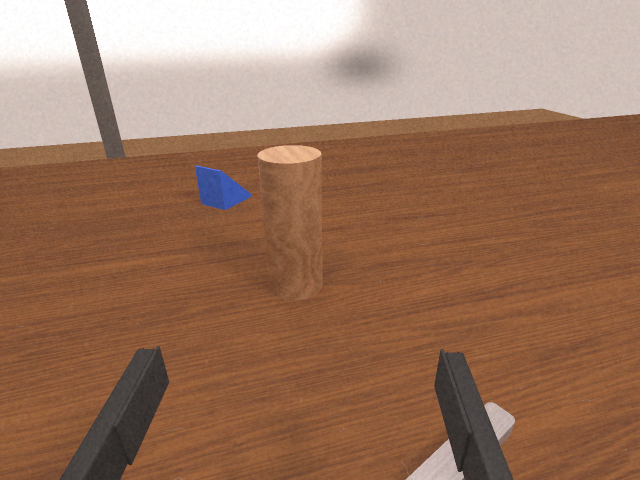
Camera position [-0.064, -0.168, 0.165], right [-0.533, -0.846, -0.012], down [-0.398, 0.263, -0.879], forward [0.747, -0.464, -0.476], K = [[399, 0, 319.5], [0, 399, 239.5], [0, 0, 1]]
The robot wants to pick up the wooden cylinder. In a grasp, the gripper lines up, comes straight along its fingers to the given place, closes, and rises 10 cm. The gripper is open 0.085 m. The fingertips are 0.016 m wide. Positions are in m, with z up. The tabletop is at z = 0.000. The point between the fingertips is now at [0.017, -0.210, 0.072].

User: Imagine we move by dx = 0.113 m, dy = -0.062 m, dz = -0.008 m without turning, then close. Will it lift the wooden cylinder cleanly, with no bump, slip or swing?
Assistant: No
